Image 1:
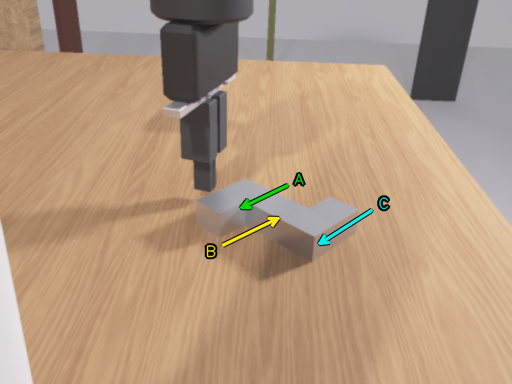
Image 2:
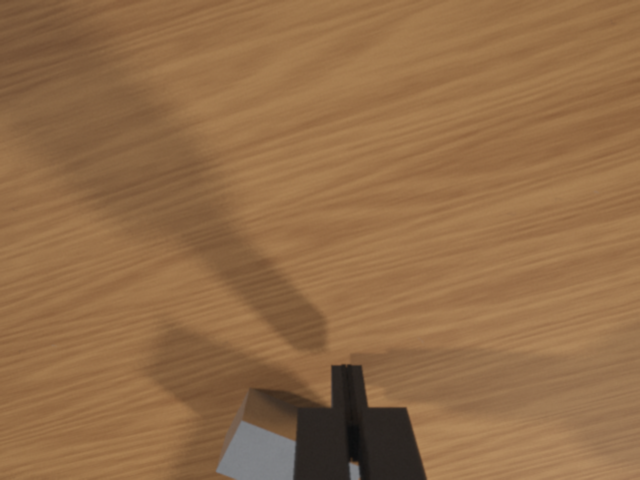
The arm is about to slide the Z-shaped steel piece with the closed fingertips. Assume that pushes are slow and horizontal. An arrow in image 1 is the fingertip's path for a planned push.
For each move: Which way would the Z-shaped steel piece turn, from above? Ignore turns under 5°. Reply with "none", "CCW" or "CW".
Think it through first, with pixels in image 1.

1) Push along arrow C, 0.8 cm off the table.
Center of mass: (276, 216)
Path: (371, 210) to (319, 243)
Looking along the push, its line passes 4.1 cm left of the center of mass.
Pushing on the left turns it clockwise.
Answer: CW
